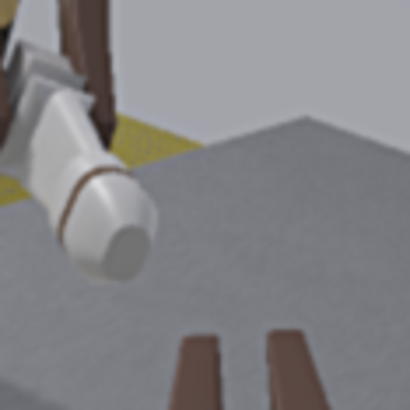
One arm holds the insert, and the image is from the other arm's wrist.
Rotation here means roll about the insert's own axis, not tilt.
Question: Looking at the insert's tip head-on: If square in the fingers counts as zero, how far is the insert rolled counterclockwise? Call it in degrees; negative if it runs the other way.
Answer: -17
